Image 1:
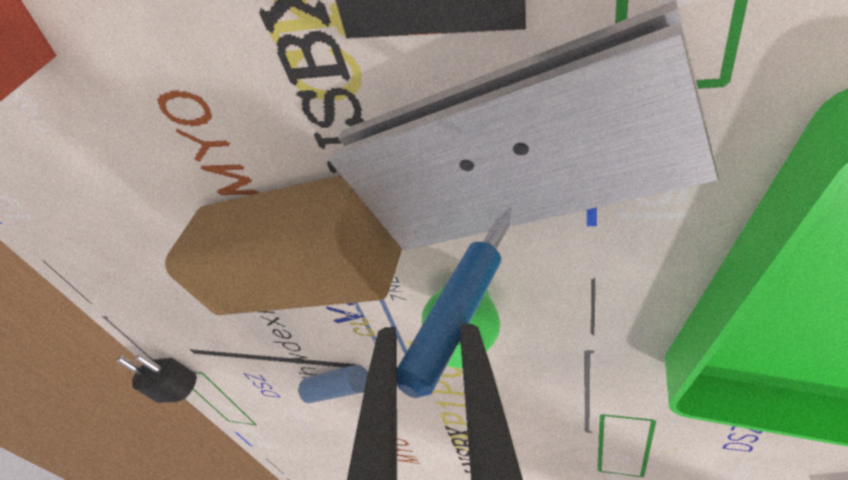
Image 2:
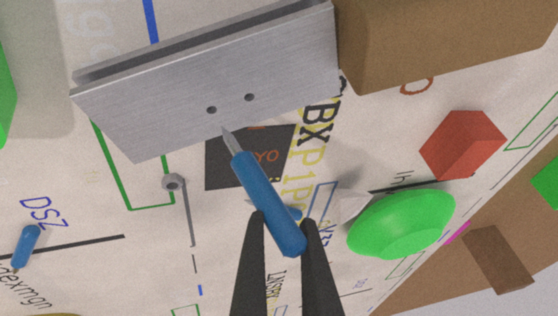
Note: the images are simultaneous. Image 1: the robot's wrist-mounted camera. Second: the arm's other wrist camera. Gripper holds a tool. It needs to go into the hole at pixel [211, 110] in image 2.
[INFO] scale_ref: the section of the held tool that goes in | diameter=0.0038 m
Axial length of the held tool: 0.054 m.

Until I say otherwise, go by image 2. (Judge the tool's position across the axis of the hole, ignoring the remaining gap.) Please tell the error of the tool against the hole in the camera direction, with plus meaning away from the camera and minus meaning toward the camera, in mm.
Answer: -6 mm
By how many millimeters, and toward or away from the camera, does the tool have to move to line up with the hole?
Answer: 6 mm away from the camera.
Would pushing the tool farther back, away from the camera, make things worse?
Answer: No
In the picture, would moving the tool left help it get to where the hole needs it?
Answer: Yes
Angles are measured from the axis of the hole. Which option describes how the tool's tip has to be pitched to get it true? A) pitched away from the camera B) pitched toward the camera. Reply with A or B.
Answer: A
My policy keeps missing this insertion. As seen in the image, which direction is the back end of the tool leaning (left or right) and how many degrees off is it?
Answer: Right, 15 degrees
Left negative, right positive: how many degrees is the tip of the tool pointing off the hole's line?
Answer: -15°
